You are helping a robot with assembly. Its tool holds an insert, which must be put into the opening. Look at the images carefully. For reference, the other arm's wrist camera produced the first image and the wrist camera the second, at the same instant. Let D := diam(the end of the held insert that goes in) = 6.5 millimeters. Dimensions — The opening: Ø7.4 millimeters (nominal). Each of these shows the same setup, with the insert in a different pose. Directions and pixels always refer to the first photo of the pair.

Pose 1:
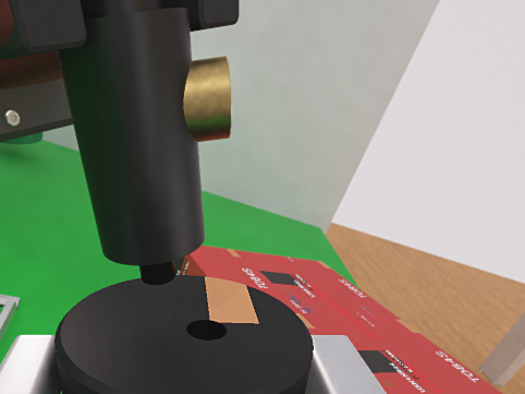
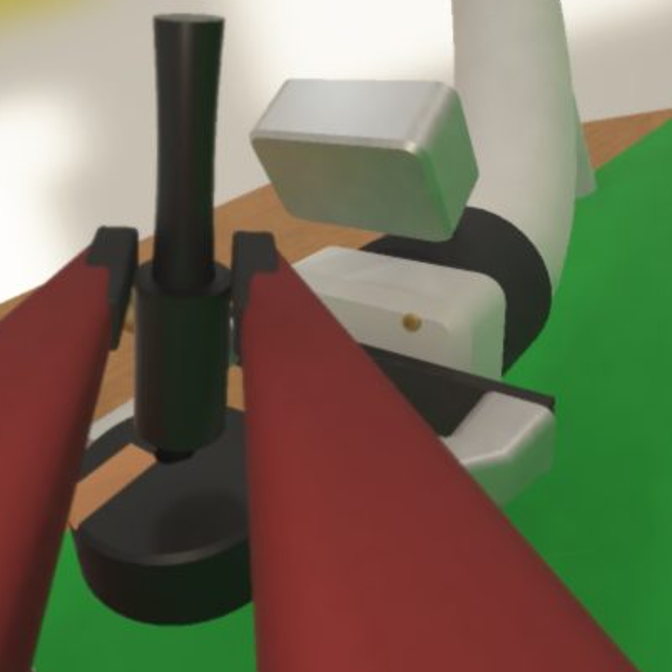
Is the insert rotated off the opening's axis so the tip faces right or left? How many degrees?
7 degrees right

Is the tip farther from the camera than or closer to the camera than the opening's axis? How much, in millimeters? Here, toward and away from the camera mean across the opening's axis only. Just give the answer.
5 mm farther

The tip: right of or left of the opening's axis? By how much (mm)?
9 mm left

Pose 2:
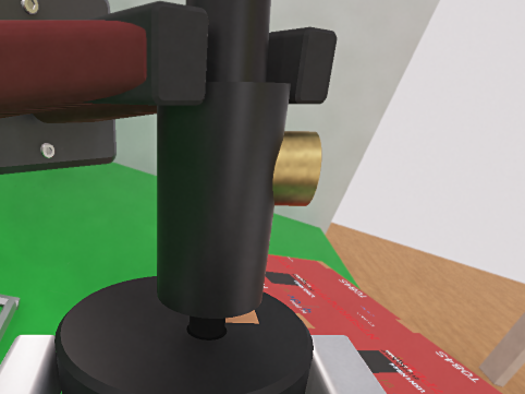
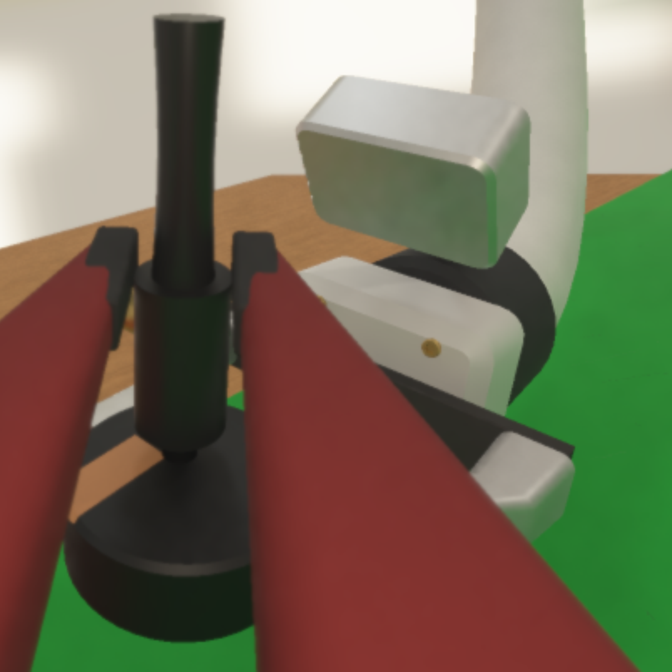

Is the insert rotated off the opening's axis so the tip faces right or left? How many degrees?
0 degrees

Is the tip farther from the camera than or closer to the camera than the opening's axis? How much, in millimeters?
0 mm

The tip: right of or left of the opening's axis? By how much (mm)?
0 mm

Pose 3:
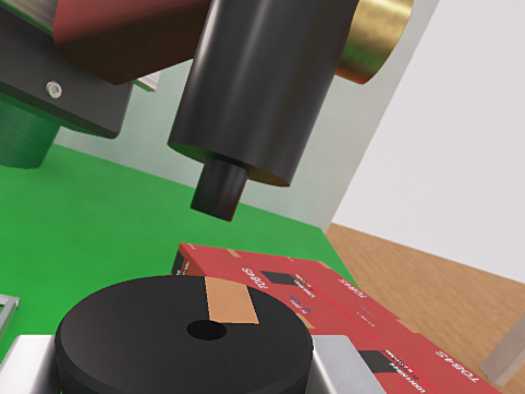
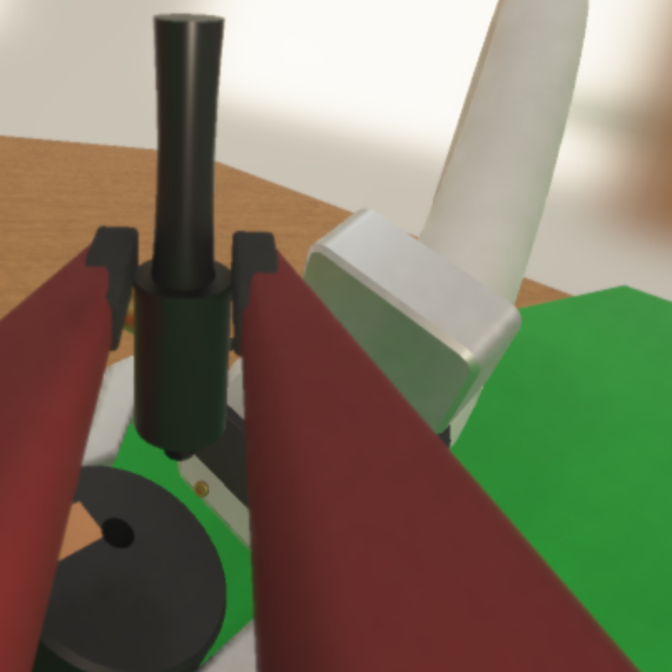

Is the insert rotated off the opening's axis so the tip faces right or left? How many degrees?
17 degrees left

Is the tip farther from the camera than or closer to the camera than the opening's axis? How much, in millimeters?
5 mm closer

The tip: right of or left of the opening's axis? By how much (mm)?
1 mm left

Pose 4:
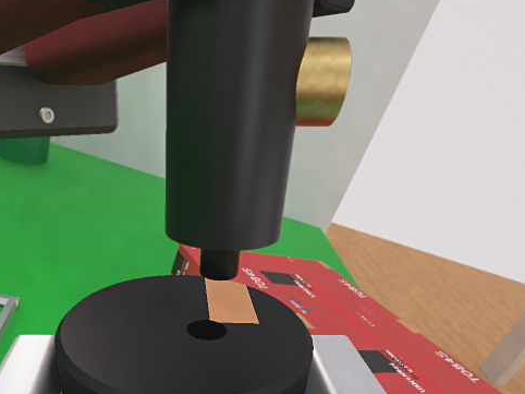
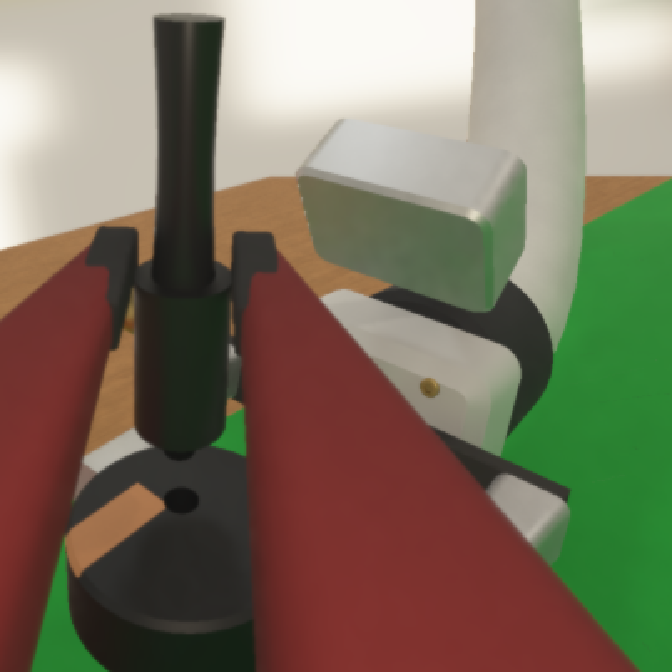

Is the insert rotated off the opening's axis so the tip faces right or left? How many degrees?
0 degrees

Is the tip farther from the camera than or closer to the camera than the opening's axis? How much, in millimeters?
0 mm

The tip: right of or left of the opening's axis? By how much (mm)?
1 mm right

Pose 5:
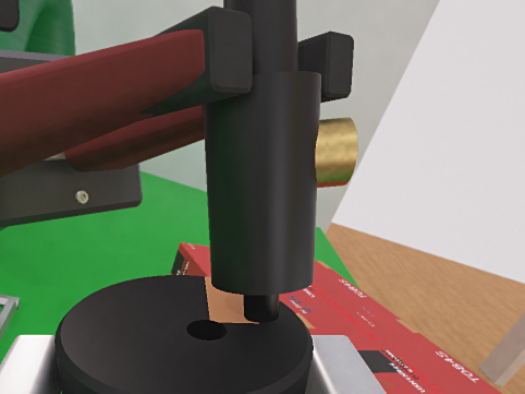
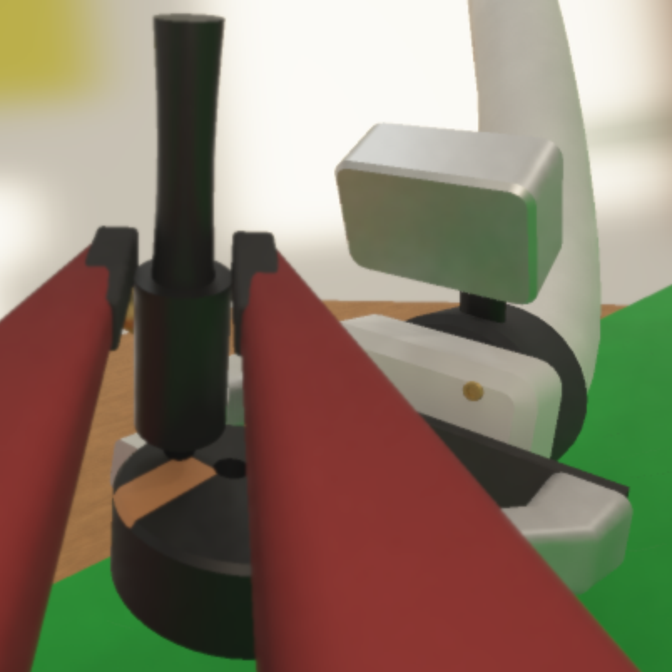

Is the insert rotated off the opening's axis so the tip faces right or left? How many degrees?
7 degrees right

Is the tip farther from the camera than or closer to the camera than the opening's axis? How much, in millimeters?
6 mm farther

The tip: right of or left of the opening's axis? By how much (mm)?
10 mm right

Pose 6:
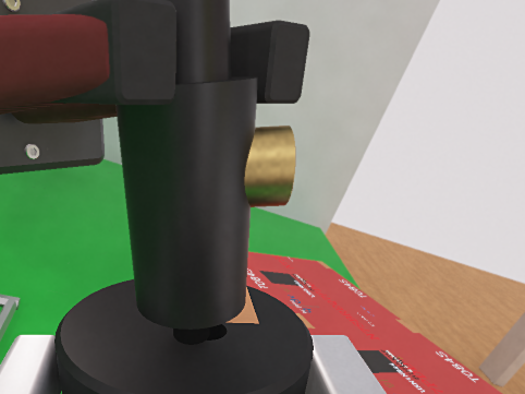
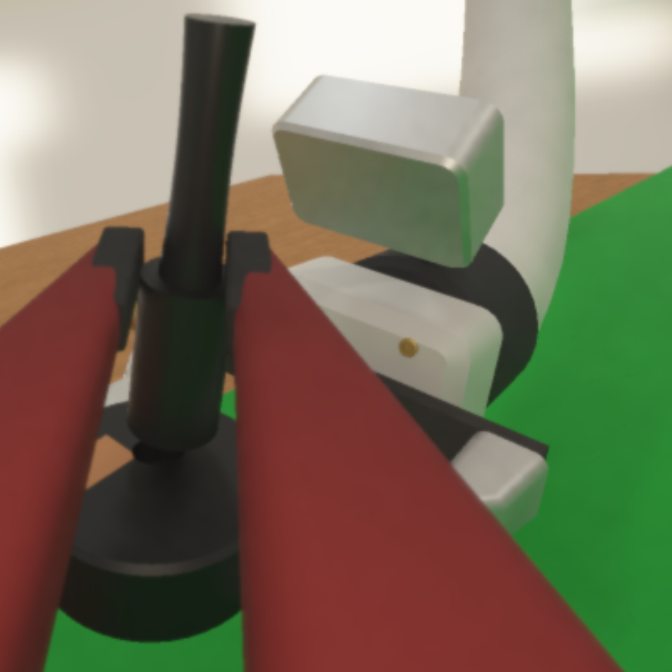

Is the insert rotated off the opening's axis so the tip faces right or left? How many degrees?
3 degrees right

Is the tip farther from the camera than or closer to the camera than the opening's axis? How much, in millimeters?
3 mm closer

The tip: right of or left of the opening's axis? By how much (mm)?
3 mm left
